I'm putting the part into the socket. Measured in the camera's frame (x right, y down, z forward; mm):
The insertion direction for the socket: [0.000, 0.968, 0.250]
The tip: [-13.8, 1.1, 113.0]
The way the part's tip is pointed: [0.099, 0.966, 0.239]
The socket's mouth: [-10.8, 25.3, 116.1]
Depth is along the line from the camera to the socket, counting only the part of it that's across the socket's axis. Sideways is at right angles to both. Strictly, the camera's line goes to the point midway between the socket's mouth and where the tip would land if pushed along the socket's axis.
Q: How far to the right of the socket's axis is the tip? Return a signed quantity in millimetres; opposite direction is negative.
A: -2.6
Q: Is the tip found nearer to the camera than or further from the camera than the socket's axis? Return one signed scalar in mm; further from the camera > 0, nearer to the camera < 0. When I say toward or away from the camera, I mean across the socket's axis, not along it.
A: 3.4
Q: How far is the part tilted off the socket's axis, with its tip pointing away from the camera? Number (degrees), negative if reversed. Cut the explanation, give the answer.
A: -1.2
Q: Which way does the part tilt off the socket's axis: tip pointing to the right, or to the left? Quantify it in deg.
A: 5.6° right
